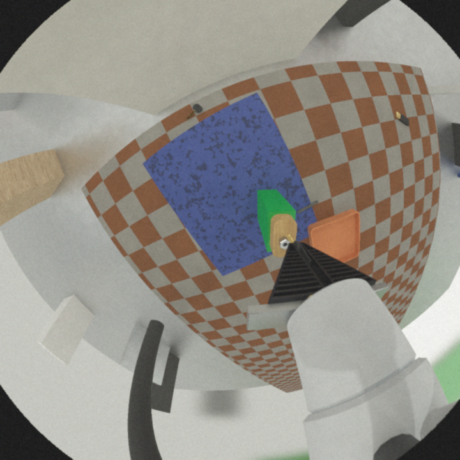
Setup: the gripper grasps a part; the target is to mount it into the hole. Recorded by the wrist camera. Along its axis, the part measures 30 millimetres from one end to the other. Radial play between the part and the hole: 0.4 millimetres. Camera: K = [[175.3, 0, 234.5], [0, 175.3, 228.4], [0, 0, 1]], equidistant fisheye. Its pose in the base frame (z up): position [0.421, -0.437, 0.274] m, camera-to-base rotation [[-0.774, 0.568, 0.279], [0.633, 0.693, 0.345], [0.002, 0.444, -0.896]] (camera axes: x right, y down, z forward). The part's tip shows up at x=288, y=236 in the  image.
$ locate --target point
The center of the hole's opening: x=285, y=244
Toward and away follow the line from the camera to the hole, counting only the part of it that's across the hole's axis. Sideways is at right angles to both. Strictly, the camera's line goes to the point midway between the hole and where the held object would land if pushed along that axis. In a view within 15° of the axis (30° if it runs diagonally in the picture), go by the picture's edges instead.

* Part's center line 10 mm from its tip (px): x=291, y=241
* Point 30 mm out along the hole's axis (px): x=293, y=262
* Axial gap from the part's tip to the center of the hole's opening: 2.2 mm
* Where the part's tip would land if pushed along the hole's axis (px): x=287, y=235
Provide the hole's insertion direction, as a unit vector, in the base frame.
[0.00, 0.00, -1.00]
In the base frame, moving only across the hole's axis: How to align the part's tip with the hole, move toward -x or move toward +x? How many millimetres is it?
8.1 mm +x
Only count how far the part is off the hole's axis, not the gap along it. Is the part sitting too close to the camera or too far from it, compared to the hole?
Too close
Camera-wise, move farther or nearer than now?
Farther
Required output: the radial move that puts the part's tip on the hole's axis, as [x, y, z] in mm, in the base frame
[8.1, 8.0, 0.0]
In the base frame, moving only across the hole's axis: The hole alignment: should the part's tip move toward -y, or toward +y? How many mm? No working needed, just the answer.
8.0 mm +y
